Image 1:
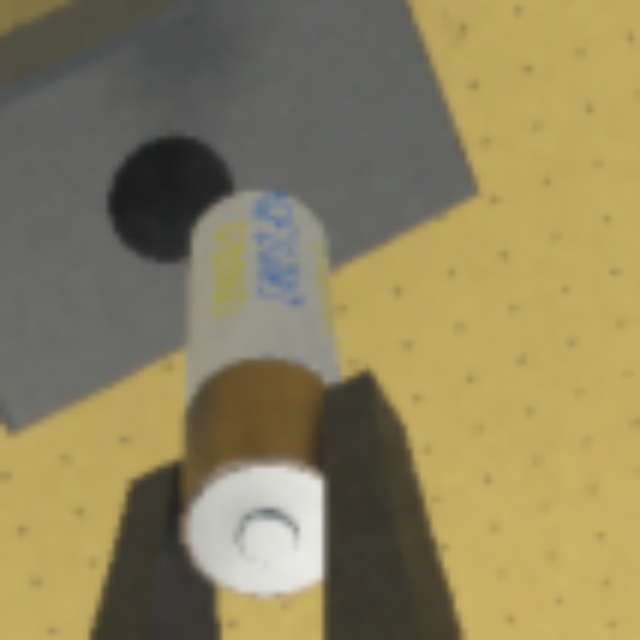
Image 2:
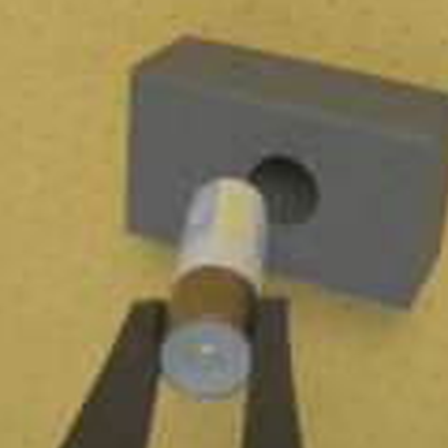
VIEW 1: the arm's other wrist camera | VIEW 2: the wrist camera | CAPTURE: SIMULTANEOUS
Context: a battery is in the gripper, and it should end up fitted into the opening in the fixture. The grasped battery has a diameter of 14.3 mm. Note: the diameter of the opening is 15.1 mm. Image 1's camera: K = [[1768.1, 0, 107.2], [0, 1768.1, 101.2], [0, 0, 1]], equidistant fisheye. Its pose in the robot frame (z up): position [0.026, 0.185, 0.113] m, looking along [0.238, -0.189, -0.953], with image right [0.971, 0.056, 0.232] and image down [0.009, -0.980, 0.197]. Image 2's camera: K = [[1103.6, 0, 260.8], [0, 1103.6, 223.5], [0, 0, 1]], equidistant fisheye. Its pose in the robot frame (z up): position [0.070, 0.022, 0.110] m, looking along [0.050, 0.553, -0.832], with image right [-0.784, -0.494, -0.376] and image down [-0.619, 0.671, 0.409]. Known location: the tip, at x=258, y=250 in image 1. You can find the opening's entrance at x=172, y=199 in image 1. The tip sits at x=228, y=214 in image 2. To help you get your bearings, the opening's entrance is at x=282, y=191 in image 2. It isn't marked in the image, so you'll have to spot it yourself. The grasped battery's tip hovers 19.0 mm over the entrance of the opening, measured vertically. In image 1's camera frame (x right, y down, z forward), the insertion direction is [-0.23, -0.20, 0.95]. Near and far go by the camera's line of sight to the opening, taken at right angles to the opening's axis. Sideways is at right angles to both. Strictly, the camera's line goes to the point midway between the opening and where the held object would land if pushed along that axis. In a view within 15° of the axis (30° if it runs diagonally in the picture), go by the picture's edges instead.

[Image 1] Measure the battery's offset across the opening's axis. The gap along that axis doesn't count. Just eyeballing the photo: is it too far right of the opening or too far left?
It's too far right.

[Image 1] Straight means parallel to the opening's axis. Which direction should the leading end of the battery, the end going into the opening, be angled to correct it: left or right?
left

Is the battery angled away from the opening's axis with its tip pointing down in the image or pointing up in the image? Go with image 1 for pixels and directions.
Up

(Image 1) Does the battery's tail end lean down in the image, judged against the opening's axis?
Yes

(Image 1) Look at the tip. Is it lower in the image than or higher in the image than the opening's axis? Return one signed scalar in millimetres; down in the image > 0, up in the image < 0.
0.9
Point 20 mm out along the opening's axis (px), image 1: x=223, y=247
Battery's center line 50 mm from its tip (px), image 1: x=267, y=531
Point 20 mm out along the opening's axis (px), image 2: x=243, y=233
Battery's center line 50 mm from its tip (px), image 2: x=205, y=359
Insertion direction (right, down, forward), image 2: [0.38, -0.41, 0.83]
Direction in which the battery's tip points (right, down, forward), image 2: [0.04, -0.42, 0.91]
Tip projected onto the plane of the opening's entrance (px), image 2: x=267, y=175
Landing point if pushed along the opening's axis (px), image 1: x=207, y=205

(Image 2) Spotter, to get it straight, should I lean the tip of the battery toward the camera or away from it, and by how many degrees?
Toward the camera, 13.8°

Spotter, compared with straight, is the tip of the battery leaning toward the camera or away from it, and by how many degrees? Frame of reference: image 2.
Away from the camera, 13.8°
